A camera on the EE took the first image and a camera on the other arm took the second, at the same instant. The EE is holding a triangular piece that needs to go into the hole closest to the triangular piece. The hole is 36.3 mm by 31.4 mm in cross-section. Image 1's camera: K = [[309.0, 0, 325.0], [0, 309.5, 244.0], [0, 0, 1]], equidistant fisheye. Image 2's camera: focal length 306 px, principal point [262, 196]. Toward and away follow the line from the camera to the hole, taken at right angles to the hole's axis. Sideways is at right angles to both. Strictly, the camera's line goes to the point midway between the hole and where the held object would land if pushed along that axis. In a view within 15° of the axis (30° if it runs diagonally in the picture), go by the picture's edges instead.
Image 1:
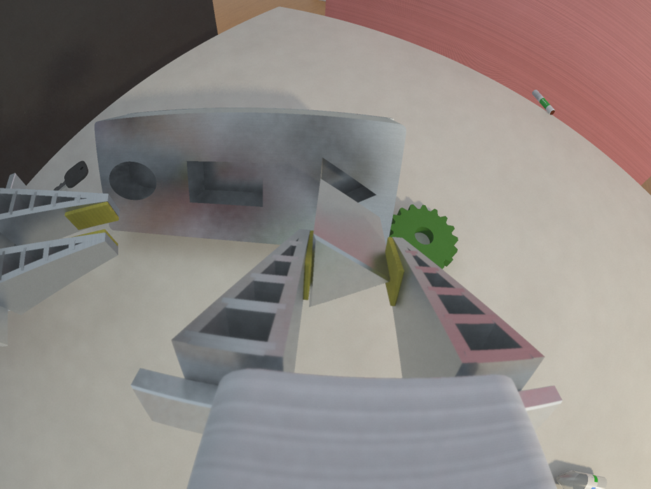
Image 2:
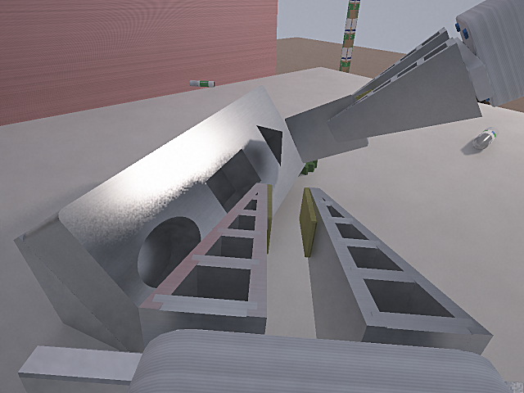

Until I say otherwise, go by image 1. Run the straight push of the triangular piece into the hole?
No. Swing the triangular piece's tail end 7° toward the camera, pivoting on its leading end. Shift the triangular piece 5 mm toward the camera. Then push it straight in.
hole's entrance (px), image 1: [338, 191]
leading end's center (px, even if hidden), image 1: [338, 212]
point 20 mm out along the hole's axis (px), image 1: [339, 204]
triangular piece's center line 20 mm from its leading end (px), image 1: [338, 234]
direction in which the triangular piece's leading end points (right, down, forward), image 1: [0.04, -0.57, 0.82]
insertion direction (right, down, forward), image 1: [0.03, -0.47, 0.88]
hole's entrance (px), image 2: [273, 141]
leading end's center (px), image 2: [297, 136]
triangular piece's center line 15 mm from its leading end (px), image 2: [315, 130]
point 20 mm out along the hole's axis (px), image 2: [295, 130]
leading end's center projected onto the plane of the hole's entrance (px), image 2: [277, 146]
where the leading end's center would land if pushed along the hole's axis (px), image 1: [338, 199]
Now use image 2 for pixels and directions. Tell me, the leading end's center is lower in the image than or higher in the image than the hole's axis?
lower
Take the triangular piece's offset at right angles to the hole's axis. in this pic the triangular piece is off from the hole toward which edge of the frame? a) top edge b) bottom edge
b
